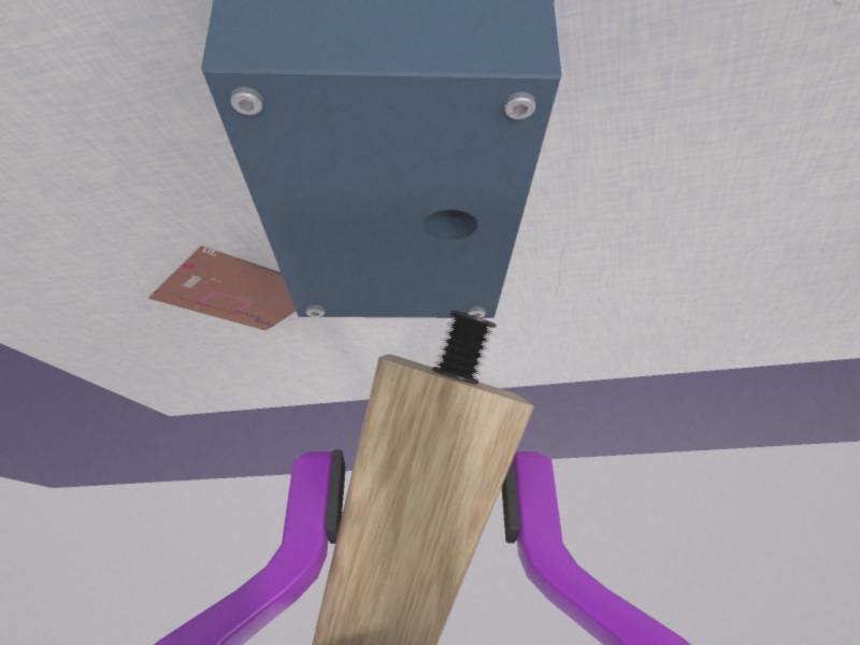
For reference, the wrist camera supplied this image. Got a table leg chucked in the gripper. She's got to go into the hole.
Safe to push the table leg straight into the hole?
No. Tilt the table leg's tail end 19° right and 22° to the near side, pivoting on its tip. Move the table leg 4.2 mm left and 1.5 mm to the near side. Then slide it straight in.
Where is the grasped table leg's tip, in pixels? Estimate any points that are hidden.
[473, 316]
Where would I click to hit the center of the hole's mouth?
[450, 225]
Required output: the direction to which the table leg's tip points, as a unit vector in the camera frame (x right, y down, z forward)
[0.30, -0.95, 0.01]
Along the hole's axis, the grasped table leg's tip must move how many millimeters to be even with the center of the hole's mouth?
20.1 mm
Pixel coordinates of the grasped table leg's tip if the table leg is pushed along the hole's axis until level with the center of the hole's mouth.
[470, 228]
